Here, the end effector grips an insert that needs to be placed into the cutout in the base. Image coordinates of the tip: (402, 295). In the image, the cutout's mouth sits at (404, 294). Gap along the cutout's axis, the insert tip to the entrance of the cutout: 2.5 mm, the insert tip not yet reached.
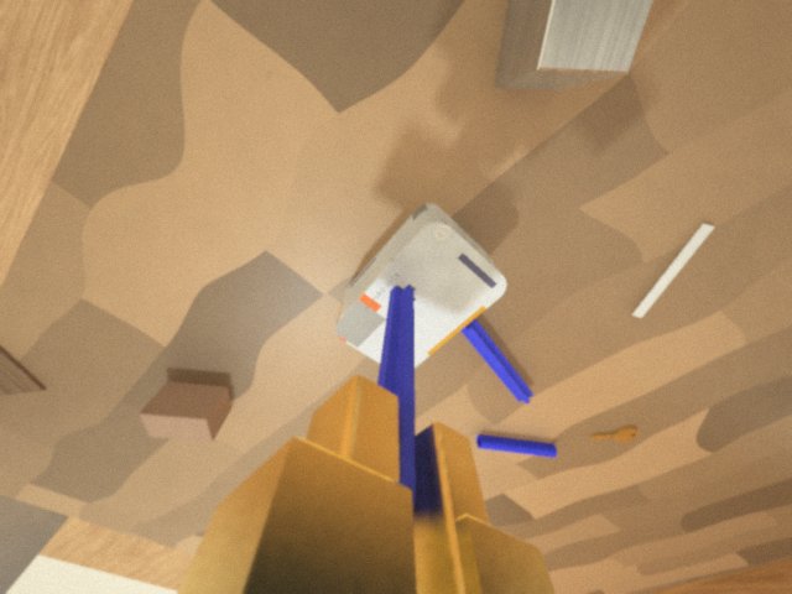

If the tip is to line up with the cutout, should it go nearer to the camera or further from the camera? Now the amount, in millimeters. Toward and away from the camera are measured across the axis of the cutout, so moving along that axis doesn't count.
1.0 mm further
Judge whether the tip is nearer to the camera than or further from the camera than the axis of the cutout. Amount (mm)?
1.0 mm nearer
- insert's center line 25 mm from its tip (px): (400, 326)
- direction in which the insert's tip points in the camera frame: [0.05, -0.50, 0.86]
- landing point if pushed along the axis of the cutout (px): (402, 293)
